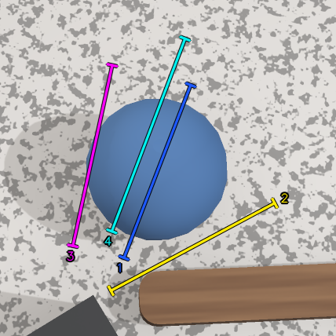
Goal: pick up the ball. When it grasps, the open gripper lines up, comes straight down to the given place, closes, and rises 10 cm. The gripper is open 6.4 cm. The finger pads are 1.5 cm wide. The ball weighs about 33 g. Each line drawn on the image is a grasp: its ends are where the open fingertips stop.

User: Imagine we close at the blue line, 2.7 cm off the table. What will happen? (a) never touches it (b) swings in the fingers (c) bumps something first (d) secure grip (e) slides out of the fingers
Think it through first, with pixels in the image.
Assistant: Open fingertips: [123, 257] and [190, 85]
Way in: clear.
The fingers overlap it by 2.0 cm from their tips.
Width at the pads: 4.5 cm
Once gripped, the pads press on it about 10° from head-on.
Weight: about 33 g
Center of mass: [156, 169], 0.1 cm horizontally from the middle of where it's gripped
The pads can hold that.
Answer: d
